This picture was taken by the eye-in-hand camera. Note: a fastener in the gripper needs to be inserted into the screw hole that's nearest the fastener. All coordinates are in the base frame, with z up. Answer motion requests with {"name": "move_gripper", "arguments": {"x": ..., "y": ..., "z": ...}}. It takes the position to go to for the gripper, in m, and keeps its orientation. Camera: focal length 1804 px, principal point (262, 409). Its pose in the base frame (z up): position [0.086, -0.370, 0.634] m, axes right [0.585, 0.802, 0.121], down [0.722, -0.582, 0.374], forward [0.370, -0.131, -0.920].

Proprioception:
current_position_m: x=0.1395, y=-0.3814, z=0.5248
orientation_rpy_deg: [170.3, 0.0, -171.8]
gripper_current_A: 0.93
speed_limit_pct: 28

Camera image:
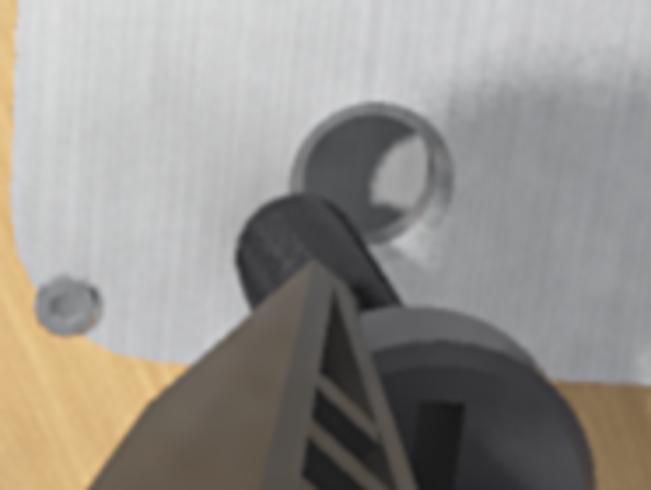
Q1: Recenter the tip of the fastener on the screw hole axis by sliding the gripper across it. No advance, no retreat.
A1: {"name": "move_gripper", "arguments": {"x": 0.1387, "y": -0.3721, "z": 0.5248}}
